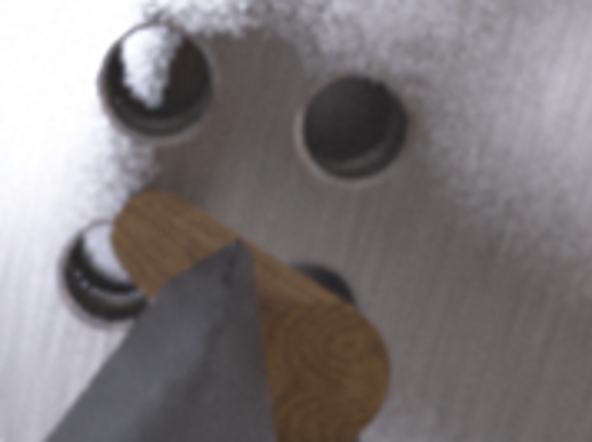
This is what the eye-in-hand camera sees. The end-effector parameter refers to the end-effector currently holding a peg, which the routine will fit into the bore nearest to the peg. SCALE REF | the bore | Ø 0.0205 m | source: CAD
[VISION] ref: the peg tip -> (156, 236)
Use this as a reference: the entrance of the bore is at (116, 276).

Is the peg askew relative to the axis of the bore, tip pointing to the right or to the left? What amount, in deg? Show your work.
Tip at (156, 236)
50 mm back along its center line: (217, 290)
If it were straight, that would be at (156, 331)
The difference has a component of 57.8 px to the right
At about 6.84 px/mm, that's 57.8 / 6.84 = 8.5 mm
Its back end leans asin(8.5 / 50) = 10° that way, so its tip points to the left
So: left, 10°

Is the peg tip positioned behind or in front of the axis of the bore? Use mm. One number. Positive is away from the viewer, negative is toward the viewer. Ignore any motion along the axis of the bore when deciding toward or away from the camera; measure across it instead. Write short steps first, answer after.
Tip at (156, 236), bore at (116, 276)
Gap along the axis ≈ 8.6 mm
Pushed straight in, it lands at (156, 224)
Its miss has a component of 54.1 px toward the viewer
Scale that way ≈ 4.99 px/mm
Offset = 54.1 / 4.99 = 10.8 mm
So: -10.8

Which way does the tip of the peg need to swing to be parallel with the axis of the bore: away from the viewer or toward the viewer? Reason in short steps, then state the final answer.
Tip at (156, 236)
50 mm back along its center line: (217, 290)
If it were straight, that would be at (156, 331)
The difference has a component of 41.1 px toward the viewer
At about 6.46 px/mm, that's 41.1 / 6.46 = 6.4 mm
Its back end leans asin(6.4 / 50) = 7° that way, so its tip points away from the viewer
So: toward

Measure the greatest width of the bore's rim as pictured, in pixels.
106 px

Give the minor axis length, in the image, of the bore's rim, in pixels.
100 px

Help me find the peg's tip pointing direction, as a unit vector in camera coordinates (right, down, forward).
[-0.25, -0.17, 0.95]

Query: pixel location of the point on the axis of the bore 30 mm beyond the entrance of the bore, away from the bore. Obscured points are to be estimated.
(110, 330)

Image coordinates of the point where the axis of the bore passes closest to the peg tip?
(114, 290)

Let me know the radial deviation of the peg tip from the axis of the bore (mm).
13.0 mm
